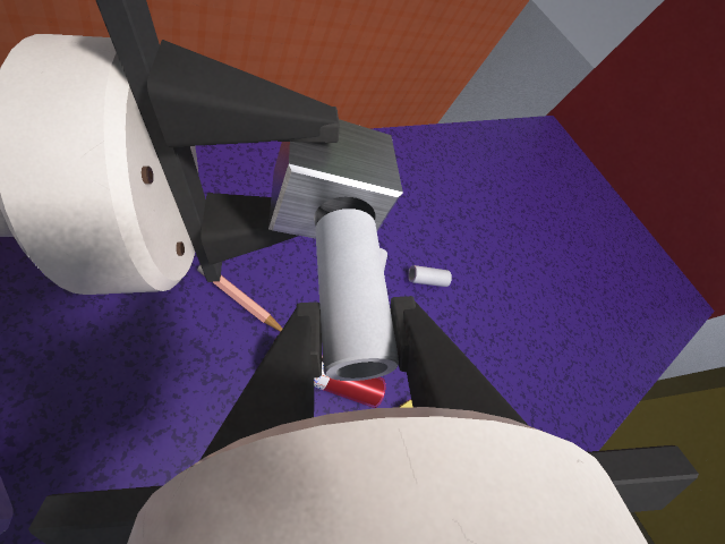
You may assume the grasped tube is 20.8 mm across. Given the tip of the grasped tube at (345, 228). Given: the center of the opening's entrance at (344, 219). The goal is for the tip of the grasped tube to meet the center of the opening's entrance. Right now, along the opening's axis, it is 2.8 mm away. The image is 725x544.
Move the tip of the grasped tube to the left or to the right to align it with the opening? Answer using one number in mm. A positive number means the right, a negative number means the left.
0

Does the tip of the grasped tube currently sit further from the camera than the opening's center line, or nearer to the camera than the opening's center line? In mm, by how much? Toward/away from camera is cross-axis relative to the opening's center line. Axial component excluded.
further, 2 mm

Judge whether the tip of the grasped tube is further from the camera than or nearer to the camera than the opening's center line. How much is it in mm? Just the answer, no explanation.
further, 2 mm

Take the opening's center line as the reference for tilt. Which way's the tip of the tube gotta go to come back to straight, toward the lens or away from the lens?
Away

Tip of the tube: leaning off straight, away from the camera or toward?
Toward

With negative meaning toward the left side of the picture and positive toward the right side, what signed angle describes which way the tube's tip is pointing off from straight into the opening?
-2°

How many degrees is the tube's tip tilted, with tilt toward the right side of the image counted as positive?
-2°
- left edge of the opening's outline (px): (314, 221)
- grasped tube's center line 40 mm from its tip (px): (358, 338)
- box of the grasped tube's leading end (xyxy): [315, 209, 375, 246]
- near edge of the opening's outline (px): (343, 196)
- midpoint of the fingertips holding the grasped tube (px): (355, 311)
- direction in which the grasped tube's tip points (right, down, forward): [-0.11, -0.83, 0.55]
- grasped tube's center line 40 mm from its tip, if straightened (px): (353, 336)
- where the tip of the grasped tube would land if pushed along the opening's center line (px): (345, 222)
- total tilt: 3°
